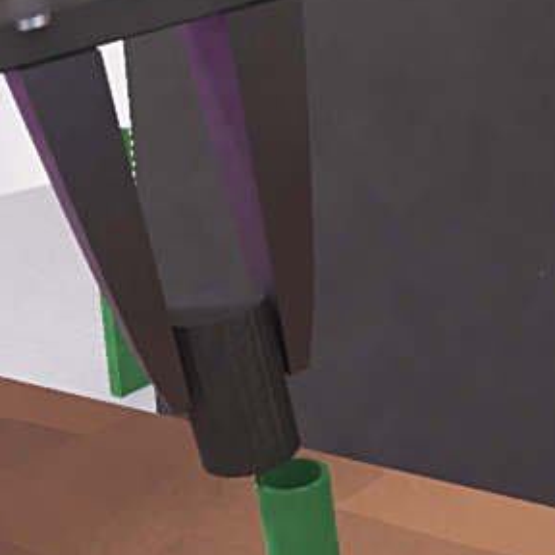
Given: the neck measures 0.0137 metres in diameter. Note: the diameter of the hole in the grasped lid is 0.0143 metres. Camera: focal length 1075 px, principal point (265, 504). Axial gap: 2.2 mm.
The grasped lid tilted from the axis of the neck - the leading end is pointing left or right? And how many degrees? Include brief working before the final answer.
Leading end at (251, 452)
20 mm back along its center line: (225, 354)
If it were straight, that would be at (234, 352)
The difference has a component of 9.1 px left
At about 5.63 px/mm, that's 9.1 / 5.63 = 1.6 mm
Its rear end leans asin(1.6 / 20) = 5° that way, so its leading end points right
So: 5° right
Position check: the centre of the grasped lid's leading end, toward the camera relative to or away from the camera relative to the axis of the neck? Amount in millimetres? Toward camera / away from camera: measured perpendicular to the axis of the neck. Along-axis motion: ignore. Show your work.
Leading end at (251, 452), neck at (291, 474)
Gap along the axis ≈ 2.2 mm
Pushed straight on, it lands at (253, 463)
Its miss has a component of 17.0 px away from the camera
Scale that way ≈ 2.46 px/mm
Offset = 17.0 / 2.46 = 6.9 mm
So: 6.9 mm away
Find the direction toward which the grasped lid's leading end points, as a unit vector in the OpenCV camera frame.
[0.22, 0.85, 0.48]
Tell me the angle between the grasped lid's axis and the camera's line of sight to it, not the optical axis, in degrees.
64
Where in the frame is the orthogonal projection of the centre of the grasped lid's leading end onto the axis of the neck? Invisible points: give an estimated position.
(290, 463)
